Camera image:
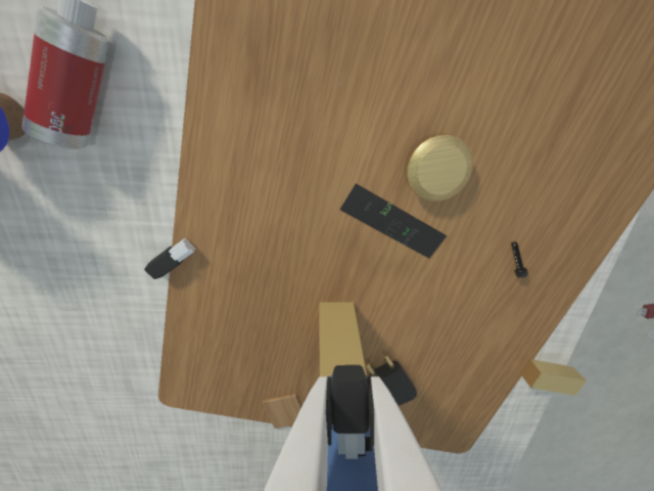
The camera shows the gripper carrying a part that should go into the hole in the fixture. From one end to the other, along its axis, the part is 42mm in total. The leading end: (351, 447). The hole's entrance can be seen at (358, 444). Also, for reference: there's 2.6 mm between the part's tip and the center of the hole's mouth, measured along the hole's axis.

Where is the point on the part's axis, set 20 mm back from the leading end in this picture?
(350, 413)
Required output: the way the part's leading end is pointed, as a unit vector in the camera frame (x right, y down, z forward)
[0.05, 0.94, 0.33]
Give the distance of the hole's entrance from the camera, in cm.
17.5 cm
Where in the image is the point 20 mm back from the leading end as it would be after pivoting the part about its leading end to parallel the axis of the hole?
(353, 417)
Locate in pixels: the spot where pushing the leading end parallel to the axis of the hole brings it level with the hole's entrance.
(351, 451)
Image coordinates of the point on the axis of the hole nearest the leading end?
(358, 440)
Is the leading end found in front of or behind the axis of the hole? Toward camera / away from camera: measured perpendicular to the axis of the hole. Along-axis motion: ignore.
In front
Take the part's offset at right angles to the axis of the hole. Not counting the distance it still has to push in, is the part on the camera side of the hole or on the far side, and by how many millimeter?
On the camera side, 3.8 mm.
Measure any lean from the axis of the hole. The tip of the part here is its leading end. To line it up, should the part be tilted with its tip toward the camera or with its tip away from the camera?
Tilt it 4° with its tip away from the camera.
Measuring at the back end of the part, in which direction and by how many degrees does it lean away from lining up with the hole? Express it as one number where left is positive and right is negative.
+4°
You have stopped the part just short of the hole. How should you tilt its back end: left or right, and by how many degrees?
Right, 4°
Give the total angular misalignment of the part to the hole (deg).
6
